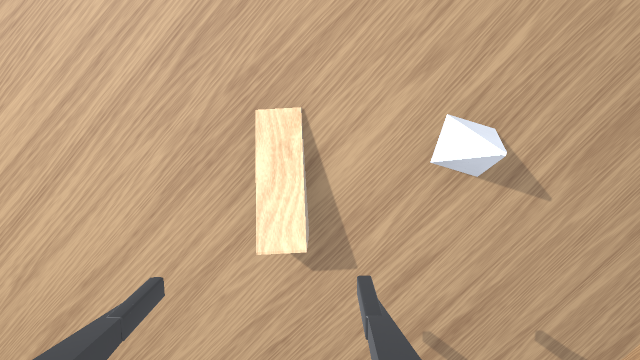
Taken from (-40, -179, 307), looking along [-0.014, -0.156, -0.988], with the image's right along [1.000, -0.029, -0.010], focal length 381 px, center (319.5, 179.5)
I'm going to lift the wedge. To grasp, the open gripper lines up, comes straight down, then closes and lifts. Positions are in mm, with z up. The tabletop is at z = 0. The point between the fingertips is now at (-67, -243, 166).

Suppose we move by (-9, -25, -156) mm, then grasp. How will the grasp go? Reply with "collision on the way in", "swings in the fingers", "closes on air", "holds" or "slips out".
holds

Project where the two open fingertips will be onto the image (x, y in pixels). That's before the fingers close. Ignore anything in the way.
(236, 232) and (329, 231)
